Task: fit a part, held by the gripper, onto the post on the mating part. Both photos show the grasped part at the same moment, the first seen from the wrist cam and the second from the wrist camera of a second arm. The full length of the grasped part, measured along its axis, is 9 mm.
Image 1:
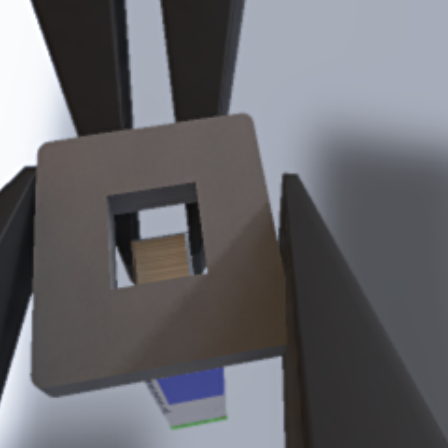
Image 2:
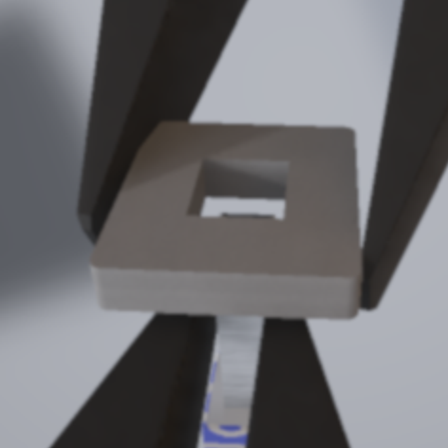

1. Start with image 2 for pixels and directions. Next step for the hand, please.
It's lined up and straight, so push it straight on.
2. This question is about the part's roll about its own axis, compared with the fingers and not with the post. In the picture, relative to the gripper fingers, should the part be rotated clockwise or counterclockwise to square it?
It should be rotated clockwise.
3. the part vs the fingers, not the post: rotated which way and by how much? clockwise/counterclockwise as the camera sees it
counterclockwise, 11°
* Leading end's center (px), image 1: [160, 250]
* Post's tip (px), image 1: [162, 263]
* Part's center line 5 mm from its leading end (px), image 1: [157, 240]
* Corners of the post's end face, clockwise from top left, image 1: [134, 242], [184, 234], [190, 285], [138, 294]
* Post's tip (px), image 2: [243, 230]
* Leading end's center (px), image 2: [242, 227]
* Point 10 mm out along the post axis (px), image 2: [241, 184]
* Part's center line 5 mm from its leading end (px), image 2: [241, 204]
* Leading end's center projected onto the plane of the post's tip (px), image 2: [242, 236]
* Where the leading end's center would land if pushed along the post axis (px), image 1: [161, 254]
